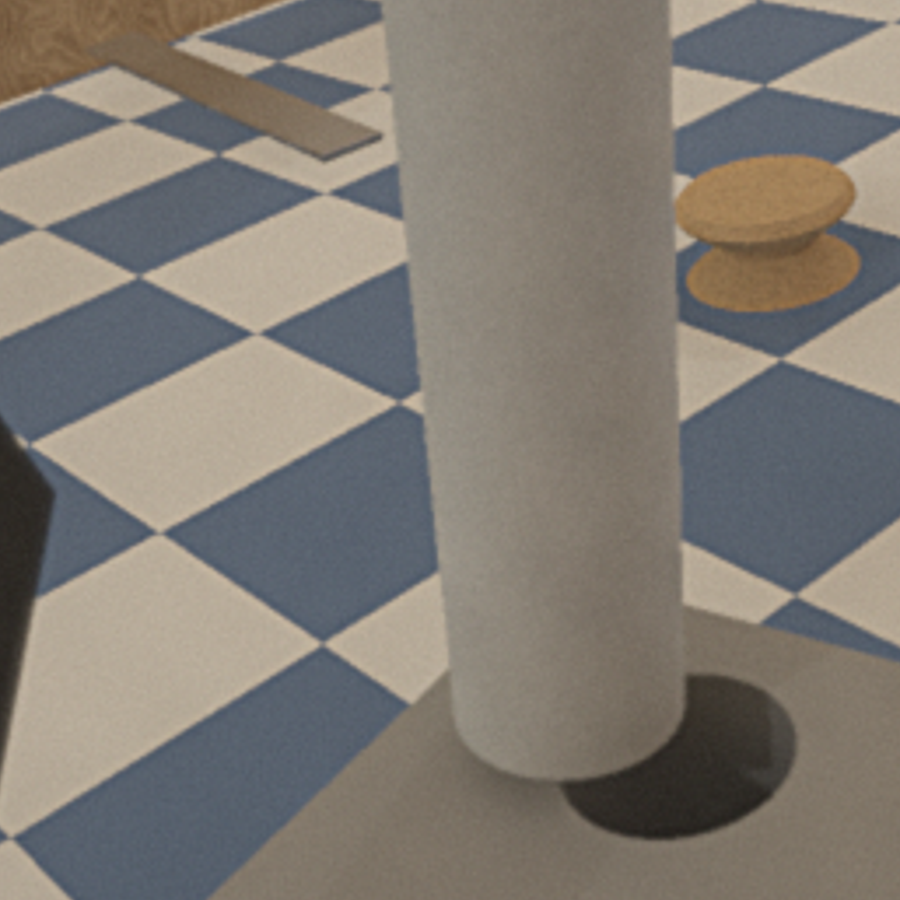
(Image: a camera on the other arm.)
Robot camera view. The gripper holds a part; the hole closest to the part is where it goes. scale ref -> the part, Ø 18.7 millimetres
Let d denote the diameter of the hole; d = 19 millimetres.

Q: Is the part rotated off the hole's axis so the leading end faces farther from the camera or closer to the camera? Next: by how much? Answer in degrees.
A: 0 degrees
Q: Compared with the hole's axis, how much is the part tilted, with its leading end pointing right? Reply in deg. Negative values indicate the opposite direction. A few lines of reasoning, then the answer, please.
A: Leading end at [570, 702]
50 mm back along its center line: [534, 115]
If it were straight, that would be at [441, 128]
The difference has a component of 93.5 px right
At about 14.95 px/mm, that's 93.5 / 14.95 = 6.3 mm
Its rear end leans asin(6.3 / 50) = 7° that way, so its leading end points left
Final answer: -7
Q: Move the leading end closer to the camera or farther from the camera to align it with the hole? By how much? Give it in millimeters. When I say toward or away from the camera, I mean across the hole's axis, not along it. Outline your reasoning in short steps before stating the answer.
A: Leading end at [570, 702], hole at [676, 752]
Gap along the axis ≈ 1.3 mm
Pushed straight in, it lands at [572, 714]
Its miss has a component of 59.3 px farther from the camera
Scale that way ≈ 8.21 px/mm
Offset = 59.3 / 8.21 = 7.2 mm
Final answer: closer, 7.2 mm
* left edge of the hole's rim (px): [558, 778]
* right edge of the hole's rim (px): [794, 725]
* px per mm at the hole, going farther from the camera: 8.6
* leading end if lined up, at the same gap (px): [674, 739]
